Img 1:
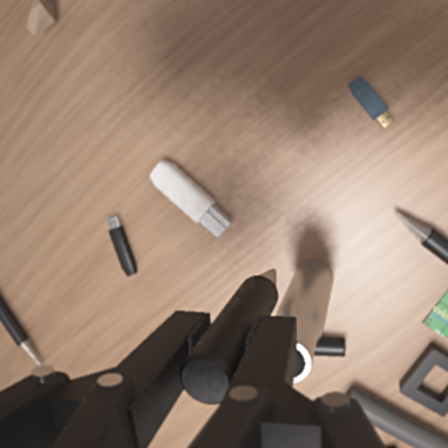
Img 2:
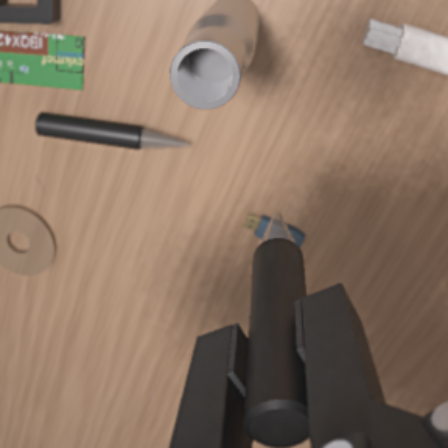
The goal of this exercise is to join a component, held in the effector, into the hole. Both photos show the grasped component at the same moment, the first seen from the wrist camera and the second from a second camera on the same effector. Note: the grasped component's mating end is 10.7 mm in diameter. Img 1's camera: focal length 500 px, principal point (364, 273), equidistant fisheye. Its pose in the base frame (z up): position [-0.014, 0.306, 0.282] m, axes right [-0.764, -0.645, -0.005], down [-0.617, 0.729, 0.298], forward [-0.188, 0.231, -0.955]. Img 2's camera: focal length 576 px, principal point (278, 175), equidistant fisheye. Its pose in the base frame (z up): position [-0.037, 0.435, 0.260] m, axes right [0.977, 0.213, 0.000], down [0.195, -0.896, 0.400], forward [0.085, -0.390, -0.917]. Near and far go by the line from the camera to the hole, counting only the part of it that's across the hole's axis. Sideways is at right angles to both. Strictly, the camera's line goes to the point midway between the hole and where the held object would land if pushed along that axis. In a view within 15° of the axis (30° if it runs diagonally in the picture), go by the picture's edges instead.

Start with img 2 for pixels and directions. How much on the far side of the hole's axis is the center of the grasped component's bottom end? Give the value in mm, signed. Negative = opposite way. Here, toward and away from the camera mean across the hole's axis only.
31.8

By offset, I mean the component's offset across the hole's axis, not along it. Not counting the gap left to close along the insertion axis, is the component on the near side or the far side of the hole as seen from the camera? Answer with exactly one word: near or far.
far
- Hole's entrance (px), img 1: (286, 362)
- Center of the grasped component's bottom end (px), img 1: (273, 271)
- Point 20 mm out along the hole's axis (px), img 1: (278, 387)
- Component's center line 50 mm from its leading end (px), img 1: (236, 330)
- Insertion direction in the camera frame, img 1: [0.01, -0.30, 0.95]
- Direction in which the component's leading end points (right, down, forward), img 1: [0.02, -0.30, 0.95]
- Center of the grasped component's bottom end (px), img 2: (277, 214)
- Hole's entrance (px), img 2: (204, 75)
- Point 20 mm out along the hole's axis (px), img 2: (194, 95)
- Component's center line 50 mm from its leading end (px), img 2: (279, 329)
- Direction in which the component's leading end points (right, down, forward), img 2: [-0.01, -0.40, 0.92]
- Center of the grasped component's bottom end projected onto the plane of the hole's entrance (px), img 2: (277, 195)
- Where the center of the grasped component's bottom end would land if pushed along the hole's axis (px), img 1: (279, 261)

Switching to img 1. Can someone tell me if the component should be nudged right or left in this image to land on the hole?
It should be nudged right.

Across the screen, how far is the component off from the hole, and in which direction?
17.4 mm to the left
